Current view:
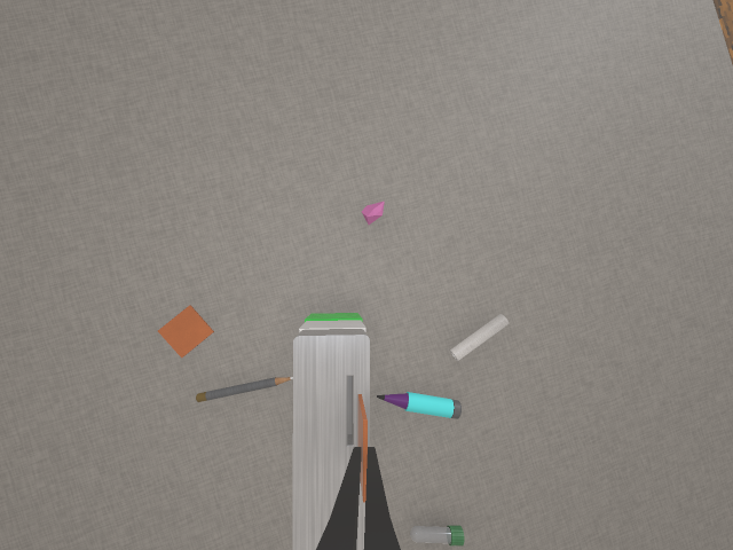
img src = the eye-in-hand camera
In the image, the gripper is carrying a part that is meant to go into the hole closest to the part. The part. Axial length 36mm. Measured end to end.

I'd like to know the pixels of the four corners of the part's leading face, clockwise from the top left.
(358, 393), (361, 393), (361, 460), (357, 460)
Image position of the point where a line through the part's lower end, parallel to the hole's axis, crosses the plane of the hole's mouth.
(359, 426)
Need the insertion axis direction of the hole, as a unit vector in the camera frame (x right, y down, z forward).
[-0.11, 0.03, 0.99]
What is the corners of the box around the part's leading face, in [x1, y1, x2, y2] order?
[357, 393, 361, 460]
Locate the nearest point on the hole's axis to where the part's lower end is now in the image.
(350, 411)
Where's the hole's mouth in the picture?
(350, 410)
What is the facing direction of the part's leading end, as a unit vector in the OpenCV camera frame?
[-0.11, 0.00, 0.99]
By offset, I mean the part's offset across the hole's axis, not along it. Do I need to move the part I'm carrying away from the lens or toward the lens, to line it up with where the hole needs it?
I need to move it toward the lens.
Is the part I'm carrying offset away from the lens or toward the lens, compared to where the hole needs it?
It's offset away from the lens.
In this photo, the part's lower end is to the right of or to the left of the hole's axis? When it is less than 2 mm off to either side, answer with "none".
Right
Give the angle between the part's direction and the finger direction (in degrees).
6°
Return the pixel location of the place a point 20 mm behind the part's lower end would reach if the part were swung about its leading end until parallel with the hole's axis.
(362, 443)
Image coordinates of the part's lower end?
(359, 427)
